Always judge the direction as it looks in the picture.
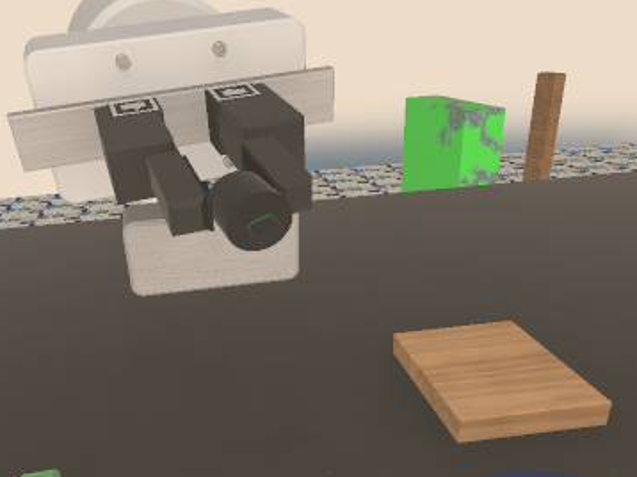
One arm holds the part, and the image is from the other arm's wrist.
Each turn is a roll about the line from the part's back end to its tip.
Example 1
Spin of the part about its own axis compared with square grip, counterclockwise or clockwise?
Counterclockwise
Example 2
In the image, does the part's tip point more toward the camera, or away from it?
Toward
